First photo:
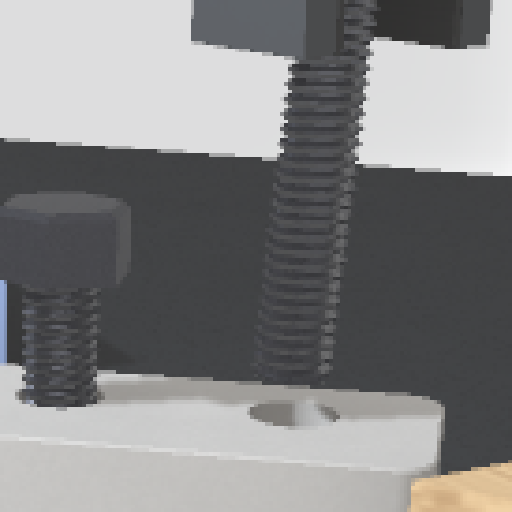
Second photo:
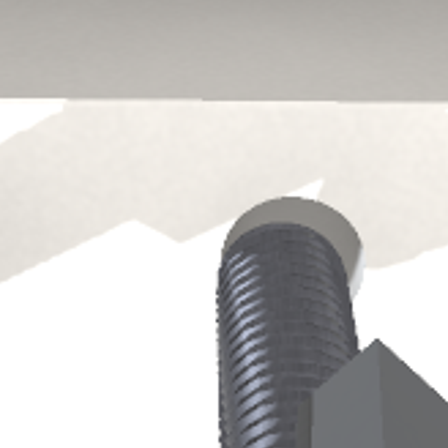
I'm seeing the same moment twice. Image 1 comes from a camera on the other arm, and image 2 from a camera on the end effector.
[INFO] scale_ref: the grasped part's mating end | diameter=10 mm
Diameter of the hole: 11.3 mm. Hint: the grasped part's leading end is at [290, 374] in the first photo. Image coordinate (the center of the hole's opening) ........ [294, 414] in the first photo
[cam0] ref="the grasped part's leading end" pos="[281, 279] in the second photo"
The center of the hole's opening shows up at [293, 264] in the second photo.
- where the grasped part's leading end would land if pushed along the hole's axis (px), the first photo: [288, 411]

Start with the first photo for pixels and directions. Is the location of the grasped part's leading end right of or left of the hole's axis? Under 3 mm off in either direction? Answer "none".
none

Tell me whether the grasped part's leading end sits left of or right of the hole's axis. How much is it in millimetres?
0.7 mm left
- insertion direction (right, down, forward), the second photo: [-0.03, -0.58, 0.81]
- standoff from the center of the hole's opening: 4.8 mm

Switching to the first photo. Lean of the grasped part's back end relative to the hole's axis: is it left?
no
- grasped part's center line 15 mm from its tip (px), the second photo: [291, 381]
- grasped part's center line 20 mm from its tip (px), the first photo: [310, 216]
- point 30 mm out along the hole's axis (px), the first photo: [309, 173]
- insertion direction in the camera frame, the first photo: [-0.01, 0.94, 0.35]
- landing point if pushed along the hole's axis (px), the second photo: [282, 252]
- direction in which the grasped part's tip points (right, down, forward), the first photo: [-0.07, 0.93, 0.37]

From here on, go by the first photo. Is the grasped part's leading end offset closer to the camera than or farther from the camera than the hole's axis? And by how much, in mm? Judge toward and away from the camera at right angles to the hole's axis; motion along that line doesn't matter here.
1.1 mm farther
